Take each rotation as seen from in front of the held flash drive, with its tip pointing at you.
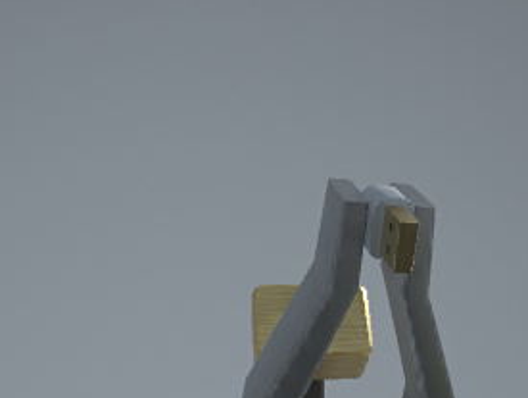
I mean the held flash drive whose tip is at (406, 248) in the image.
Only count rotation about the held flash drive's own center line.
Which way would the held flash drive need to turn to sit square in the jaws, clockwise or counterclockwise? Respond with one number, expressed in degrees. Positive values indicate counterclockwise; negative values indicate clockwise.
0
